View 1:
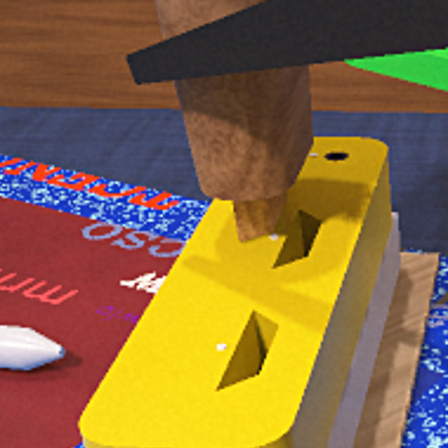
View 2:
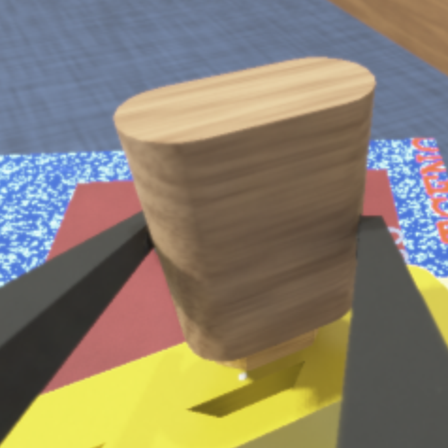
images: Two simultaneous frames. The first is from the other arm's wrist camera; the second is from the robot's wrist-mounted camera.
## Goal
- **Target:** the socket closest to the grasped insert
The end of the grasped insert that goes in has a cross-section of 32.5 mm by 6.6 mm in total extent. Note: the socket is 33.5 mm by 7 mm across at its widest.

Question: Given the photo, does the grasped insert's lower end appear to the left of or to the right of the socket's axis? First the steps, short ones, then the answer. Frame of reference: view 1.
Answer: Bottom at (267, 215), socket at (300, 238)
Gap along the axis ≈ 0.4 mm
Pushed straight in, it lands at (267, 217)
Its miss has a component of 30.8 px to the left
Scale that way ≈ 4.19 px/mm
Offset = 30.8 / 4.19 = 7.4 mm
So: Left
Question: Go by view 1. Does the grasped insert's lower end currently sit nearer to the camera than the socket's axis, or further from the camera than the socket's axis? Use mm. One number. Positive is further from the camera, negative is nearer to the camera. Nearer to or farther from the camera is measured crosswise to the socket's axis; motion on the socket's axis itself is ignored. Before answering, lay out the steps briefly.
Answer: View 1: bottom at (267, 215), socket at (300, 238)
View 2: bottom at (276, 350), socket at (252, 393)
Let g be the gap along the axis, d the offset away from view 1's camera, and s the offset to the right in view 1
s ≈ -7.4 mm
In view 1 it looks 5.8 mm out along the axis: 0.92 g + 0.4 d + 0.01 s = 5.8
In view 2 it looks 7.7 mm across the axis (right is positive): 0.85 d + 0.52 s = 7.7
Solving: g = 0.5 mm, d = 13.6 mm
So: 13.6
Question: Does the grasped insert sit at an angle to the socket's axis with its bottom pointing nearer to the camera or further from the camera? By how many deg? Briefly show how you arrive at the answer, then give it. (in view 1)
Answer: If it were straight, the grasped insert would be seen about 67° from end-on
It's seen about 68° from end-on
Its top leans 68 - 67 = 1° further from the camera, so its bottom points nearer to the camera
So: 1° nearer
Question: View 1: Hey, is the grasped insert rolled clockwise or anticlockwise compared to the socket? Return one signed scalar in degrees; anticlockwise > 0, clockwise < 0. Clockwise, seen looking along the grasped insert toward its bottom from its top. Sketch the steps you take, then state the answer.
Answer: Across its bottom, its midline runs from (254, 215) to (279, 215)
Matched to the socket, that would run from (254, 215) to (279, 216)
So it's rolled about 1° anticlockwise
So: 1
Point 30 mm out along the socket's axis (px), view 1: (286, 108)
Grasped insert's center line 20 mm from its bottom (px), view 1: (255, 133)
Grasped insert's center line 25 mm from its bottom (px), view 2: (269, 279)
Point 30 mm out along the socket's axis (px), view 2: (241, 305)
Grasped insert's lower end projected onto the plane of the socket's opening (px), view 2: (276, 351)
